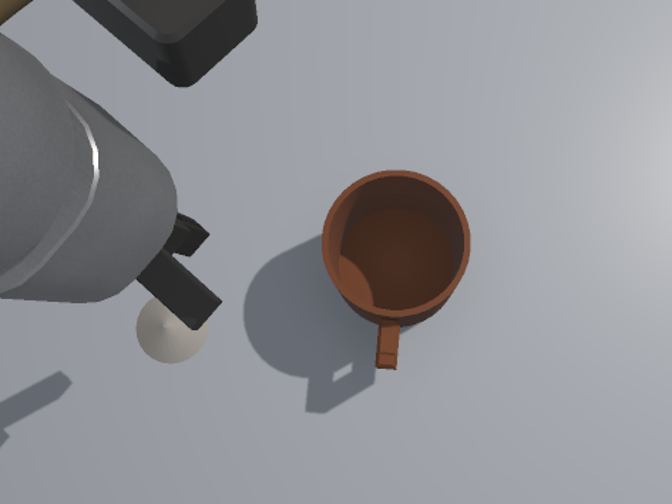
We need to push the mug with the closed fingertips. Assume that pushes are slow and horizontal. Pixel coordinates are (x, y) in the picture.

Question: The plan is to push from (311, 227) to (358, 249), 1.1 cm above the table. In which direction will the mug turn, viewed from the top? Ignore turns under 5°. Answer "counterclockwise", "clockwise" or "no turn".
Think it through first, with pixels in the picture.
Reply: In the picture, it goes mostly right.
The center of mass is at (395, 266). Projected to the push's height, it's at (395, 271).
The push's line passes through the center of mass.
Pushing right, through the center of mass, slides it with almost no turn.
Answer: no turn
